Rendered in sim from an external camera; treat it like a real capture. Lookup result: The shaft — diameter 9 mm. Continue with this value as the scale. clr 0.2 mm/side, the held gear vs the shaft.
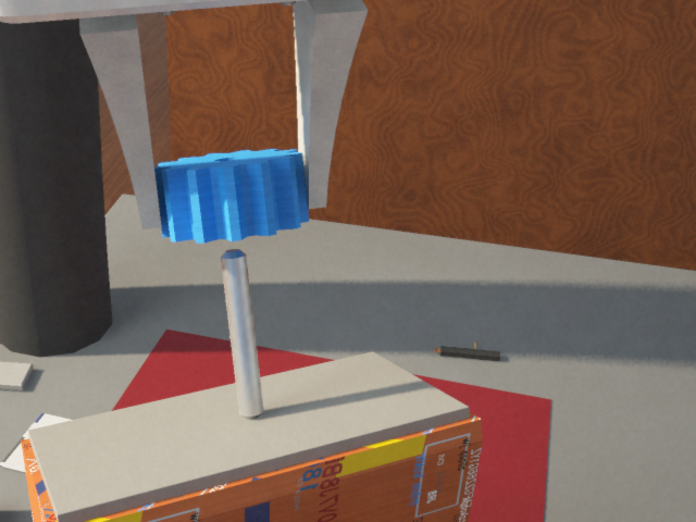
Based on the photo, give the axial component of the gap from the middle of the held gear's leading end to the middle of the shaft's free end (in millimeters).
8.3
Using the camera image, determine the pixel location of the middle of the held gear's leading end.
(236, 227)
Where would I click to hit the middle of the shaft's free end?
(232, 250)
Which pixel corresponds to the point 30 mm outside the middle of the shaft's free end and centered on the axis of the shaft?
(222, 165)
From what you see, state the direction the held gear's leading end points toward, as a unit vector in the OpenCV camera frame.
[0.09, 0.97, 0.22]
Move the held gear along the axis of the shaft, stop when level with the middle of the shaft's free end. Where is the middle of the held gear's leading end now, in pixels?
(238, 250)
